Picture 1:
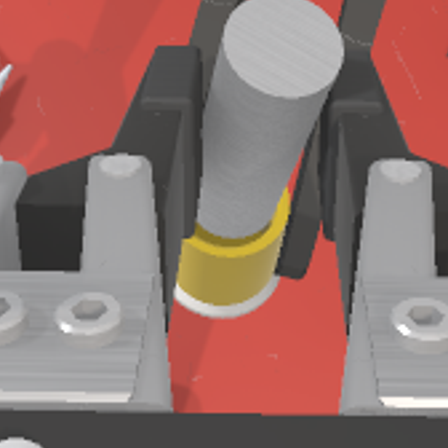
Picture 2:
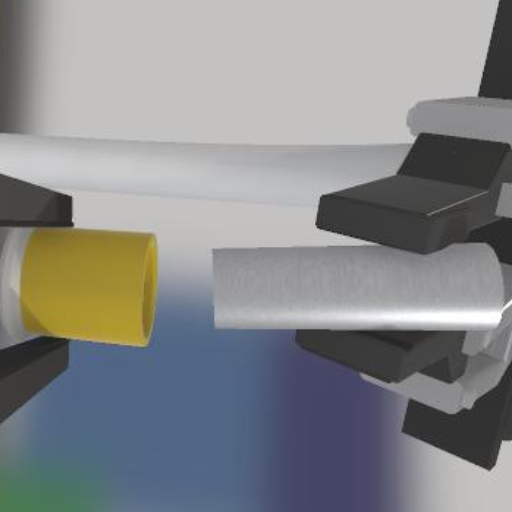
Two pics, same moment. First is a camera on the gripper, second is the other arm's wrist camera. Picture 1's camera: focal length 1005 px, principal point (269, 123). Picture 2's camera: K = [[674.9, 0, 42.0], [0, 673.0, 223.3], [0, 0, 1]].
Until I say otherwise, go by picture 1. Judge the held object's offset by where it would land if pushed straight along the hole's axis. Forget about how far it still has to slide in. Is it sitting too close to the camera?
Yes
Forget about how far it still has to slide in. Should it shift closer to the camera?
No
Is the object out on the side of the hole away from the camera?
No
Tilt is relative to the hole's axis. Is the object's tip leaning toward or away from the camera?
It's leaning away from the camera.
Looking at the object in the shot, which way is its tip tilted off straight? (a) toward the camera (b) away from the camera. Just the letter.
b
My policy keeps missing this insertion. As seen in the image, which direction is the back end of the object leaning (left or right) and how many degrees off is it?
Right, 5 degrees
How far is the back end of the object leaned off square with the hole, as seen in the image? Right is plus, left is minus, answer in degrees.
5°
